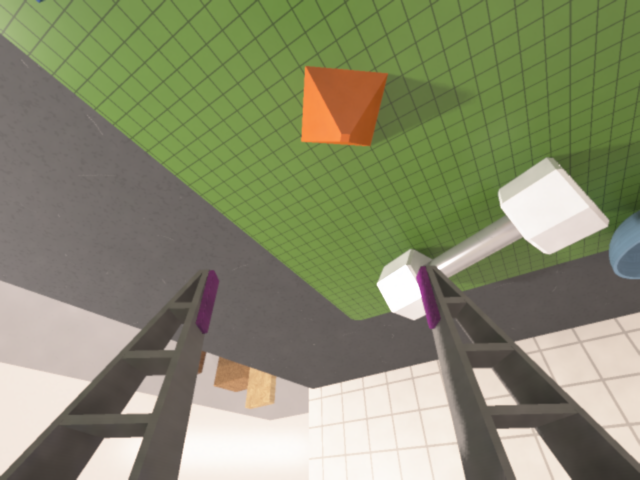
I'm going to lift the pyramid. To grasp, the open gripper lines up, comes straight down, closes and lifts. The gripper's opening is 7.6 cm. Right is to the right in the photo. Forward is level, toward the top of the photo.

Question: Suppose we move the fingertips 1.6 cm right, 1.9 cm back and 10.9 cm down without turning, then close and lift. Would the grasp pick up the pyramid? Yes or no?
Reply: No

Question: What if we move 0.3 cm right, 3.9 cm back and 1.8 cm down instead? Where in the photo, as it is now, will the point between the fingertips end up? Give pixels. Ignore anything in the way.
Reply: [323, 287]

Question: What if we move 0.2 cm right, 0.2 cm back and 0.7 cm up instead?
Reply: [322, 291]
